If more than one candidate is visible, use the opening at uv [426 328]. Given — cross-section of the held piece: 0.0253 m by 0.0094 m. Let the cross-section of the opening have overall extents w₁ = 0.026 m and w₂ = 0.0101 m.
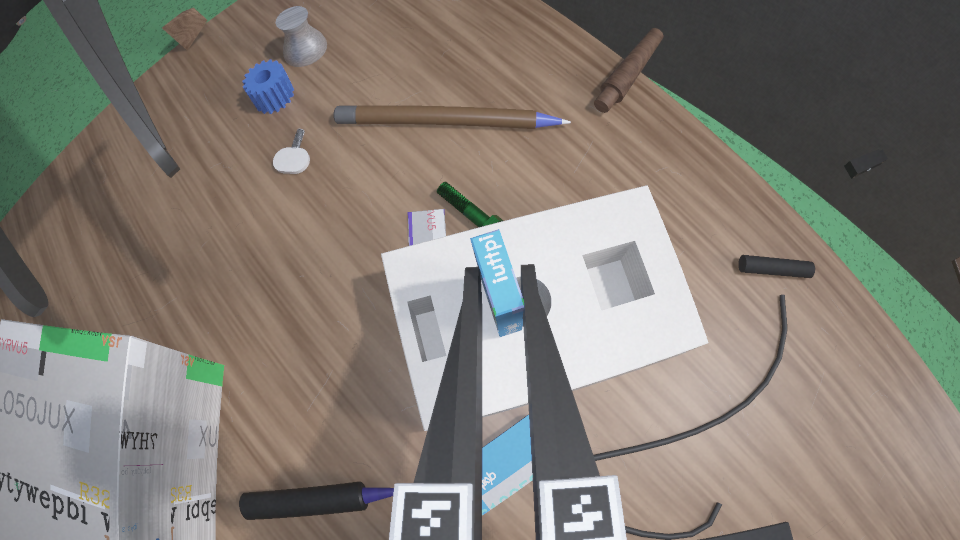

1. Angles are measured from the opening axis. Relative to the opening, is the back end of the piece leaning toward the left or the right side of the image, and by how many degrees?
Toward the left side, 2.8 degrees
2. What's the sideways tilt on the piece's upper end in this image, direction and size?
Left, 2.8°
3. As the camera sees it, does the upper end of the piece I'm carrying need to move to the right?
Yes
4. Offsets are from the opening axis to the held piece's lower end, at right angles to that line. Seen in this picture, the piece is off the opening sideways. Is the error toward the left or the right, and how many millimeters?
Toward the right, 30.4 mm
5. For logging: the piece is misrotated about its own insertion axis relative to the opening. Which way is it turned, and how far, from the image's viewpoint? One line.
counterclockwise 1.7 degrees
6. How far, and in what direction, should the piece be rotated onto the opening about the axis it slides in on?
1.7 degrees clockwise
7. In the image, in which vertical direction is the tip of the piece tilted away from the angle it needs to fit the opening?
Up
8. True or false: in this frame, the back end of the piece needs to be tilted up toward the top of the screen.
True
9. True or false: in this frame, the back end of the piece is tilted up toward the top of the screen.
False
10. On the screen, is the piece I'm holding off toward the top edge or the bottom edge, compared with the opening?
top
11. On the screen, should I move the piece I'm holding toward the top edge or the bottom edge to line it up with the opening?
bottom
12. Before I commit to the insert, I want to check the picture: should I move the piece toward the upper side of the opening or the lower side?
Move it toward the lower side in the picture.
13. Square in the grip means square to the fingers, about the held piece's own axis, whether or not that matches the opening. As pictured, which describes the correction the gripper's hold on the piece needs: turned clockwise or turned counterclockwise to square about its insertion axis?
It needs to be turned clockwise.
